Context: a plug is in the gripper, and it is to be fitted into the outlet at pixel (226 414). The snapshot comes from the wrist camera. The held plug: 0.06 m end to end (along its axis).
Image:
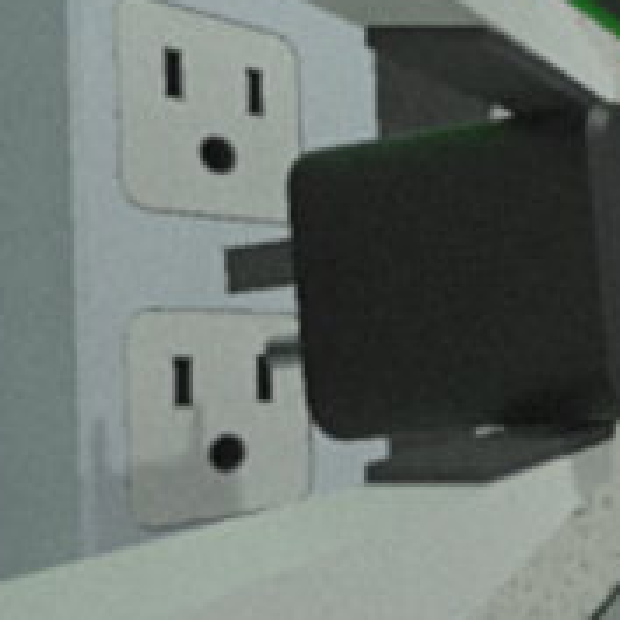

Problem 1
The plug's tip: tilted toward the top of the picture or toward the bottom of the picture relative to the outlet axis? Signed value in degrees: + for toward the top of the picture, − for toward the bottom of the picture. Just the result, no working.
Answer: -3
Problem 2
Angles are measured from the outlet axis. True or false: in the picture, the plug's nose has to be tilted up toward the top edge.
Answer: True
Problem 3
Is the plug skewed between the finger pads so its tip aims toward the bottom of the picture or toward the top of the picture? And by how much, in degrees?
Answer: 6 degrees down
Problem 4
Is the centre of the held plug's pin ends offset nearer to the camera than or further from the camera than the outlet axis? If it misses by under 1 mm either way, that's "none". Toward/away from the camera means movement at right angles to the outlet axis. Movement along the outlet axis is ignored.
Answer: nearer
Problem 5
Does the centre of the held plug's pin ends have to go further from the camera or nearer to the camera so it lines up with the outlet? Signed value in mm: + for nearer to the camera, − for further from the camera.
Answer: -6.9
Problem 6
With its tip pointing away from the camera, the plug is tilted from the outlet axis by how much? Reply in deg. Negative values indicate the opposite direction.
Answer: -5
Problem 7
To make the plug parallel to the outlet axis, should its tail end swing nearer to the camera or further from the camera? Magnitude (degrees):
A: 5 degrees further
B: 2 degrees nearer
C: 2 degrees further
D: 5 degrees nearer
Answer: D
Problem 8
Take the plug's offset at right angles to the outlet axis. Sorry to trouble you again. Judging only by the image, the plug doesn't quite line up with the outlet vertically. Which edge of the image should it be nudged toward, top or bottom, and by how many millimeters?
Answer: Bottom, 14.5 mm
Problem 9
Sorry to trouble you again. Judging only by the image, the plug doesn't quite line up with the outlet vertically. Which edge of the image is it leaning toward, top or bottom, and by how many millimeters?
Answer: Top, 14.5 mm
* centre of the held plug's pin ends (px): (271, 310)
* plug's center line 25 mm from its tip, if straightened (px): (414, 298)
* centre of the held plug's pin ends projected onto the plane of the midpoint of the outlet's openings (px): (174, 318)
